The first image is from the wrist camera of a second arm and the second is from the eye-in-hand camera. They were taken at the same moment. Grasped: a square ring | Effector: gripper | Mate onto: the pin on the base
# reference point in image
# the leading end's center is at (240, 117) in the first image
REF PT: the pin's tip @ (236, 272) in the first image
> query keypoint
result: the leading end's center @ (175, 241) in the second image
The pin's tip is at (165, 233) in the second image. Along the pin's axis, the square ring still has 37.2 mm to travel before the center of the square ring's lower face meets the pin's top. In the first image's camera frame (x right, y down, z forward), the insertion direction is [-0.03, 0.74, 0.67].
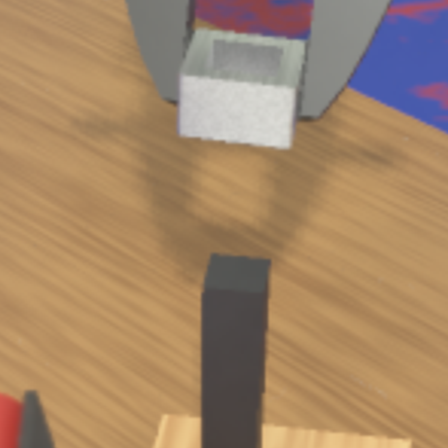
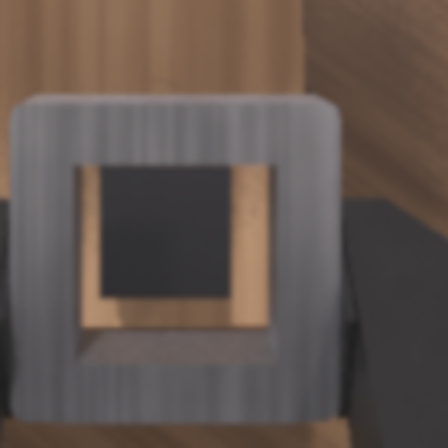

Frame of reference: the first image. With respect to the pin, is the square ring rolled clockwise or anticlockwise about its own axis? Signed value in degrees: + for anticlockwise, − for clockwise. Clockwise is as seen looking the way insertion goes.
0
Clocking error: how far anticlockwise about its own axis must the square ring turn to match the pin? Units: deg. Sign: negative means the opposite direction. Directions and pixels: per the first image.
0
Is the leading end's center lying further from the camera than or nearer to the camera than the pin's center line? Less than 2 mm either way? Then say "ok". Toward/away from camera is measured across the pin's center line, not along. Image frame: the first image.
Nearer
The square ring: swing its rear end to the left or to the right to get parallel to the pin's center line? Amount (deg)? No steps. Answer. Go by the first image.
2° left
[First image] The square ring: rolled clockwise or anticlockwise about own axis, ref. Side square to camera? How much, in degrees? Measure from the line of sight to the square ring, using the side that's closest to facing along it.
6° clockwise
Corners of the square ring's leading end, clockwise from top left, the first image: (193, 87), (302, 100), (290, 150), (175, 136)
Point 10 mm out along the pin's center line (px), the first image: (238, 232)
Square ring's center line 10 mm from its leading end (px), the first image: (244, 67)
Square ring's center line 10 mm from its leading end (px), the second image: (175, 261)
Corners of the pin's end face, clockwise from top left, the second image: (99, 167), (232, 167), (232, 298), (98, 299)
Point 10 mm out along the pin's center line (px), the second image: (168, 243)
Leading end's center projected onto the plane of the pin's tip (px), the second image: (163, 205)
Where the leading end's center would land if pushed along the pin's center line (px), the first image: (236, 280)
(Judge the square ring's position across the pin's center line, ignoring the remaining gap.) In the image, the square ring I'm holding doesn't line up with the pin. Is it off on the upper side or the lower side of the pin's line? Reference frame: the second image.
upper
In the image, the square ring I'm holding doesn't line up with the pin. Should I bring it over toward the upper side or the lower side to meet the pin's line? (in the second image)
lower
